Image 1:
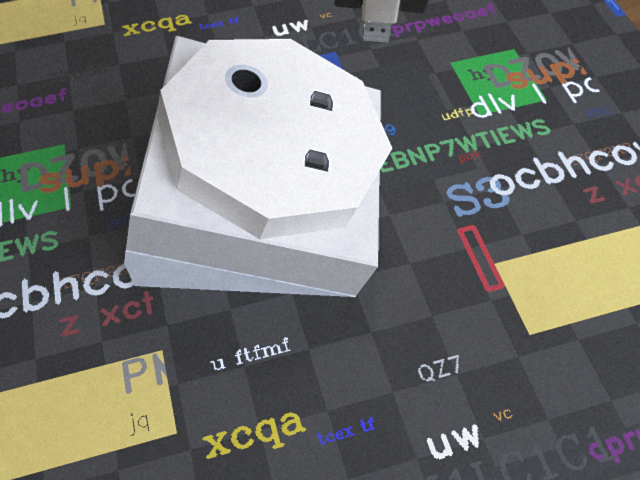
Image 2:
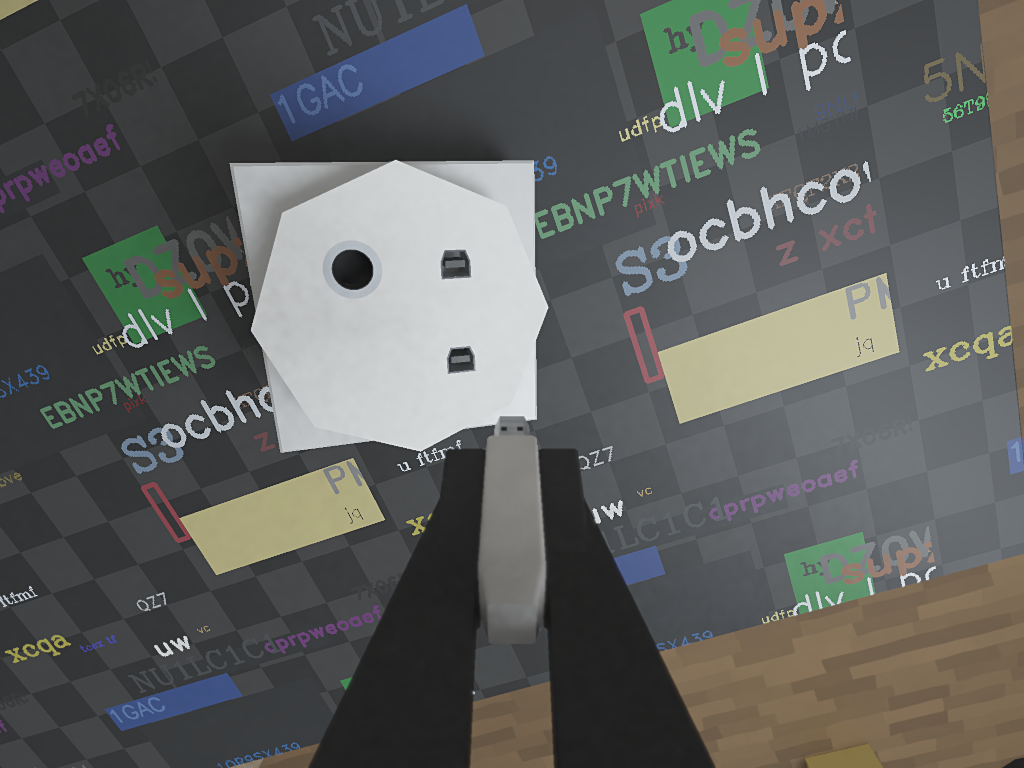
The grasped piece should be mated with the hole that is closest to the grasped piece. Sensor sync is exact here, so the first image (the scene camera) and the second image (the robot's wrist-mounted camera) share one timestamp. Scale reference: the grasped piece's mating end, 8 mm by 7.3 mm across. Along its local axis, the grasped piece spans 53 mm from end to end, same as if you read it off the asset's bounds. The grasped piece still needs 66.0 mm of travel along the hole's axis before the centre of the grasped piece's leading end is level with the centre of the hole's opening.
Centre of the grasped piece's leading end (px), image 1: [376, 32]
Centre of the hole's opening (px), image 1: [317, 160]
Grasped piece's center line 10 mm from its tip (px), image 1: [379, 11]
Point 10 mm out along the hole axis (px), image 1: [324, 144]
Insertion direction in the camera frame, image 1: [-0.29, 0.50, 0.81]
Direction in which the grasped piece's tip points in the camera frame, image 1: [-0.01, 0.38, 0.92]
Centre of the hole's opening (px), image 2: [461, 359]
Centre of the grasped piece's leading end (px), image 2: [511, 428]
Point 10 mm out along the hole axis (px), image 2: [466, 367]
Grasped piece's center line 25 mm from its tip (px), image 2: [511, 499]
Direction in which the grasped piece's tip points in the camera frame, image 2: [0.00, -0.48, 0.87]
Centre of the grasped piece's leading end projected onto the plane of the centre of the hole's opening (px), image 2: [460, 356]
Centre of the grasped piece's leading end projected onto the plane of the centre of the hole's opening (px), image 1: [317, 157]
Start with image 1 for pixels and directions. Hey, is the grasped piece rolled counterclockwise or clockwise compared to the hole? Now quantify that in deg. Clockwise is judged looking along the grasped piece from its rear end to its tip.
0°
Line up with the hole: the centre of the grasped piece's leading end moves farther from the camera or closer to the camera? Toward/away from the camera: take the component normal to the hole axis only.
Closer
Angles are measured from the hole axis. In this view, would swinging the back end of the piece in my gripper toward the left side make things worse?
Yes
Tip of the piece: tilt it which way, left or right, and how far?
12° to the left
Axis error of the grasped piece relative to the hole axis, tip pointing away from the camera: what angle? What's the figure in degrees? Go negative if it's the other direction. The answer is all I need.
15
